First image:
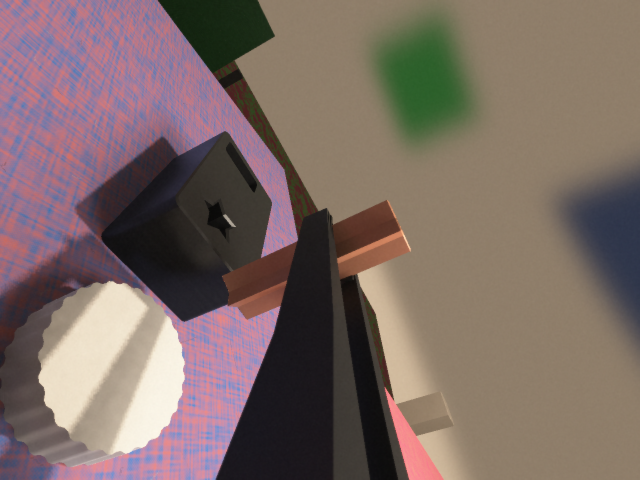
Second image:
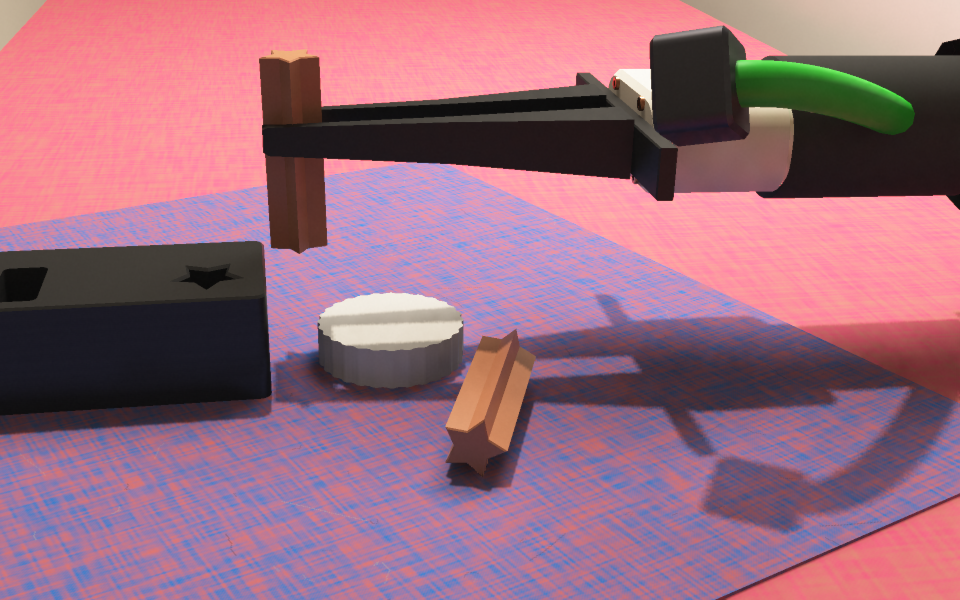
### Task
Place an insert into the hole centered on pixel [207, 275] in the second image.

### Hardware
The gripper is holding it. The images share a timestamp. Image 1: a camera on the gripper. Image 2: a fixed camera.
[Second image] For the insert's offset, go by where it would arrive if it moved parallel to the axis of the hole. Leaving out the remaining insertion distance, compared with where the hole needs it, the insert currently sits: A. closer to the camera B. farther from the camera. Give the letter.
B
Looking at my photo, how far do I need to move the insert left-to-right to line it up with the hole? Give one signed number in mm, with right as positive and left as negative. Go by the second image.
-32 mm
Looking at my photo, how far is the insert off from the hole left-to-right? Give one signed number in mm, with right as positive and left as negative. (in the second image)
+32 mm
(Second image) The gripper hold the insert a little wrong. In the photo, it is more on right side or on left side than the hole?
Right side
